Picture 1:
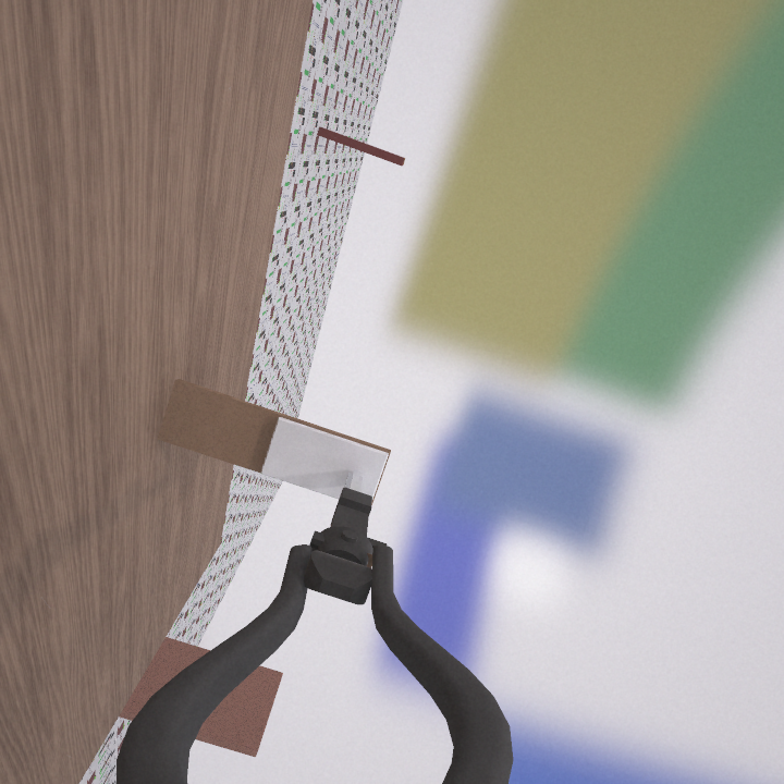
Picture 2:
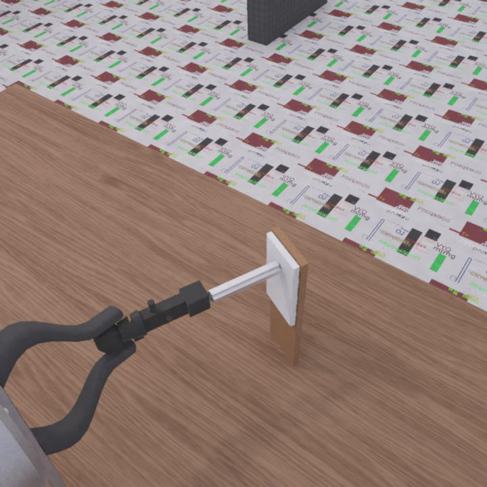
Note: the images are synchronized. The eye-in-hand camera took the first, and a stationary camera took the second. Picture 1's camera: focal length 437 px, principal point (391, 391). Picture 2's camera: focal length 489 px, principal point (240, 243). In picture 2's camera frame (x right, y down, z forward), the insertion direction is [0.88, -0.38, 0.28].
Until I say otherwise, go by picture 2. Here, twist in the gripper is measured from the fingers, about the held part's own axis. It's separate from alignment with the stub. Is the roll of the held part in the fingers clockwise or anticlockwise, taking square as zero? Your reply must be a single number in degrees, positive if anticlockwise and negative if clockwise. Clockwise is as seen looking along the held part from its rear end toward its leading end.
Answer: -19
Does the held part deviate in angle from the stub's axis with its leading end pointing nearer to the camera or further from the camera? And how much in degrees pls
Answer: 0 degrees
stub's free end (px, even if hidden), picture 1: (347, 509)
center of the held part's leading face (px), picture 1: (353, 505)
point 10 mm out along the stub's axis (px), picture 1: (345, 517)
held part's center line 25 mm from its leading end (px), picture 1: (348, 528)
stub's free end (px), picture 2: (208, 298)
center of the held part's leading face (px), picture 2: (205, 294)
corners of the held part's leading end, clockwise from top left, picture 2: (199, 279), (209, 295), (211, 308), (201, 292)
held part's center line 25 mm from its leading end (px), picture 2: (167, 310)
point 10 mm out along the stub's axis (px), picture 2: (193, 304)
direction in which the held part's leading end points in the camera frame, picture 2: [0.88, -0.38, 0.28]
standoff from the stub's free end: 1 mm
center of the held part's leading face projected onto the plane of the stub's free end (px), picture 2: (206, 293)
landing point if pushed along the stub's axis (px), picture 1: (353, 504)
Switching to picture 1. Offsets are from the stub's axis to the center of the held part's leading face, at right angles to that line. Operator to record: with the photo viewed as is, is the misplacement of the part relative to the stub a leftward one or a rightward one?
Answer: Rightward
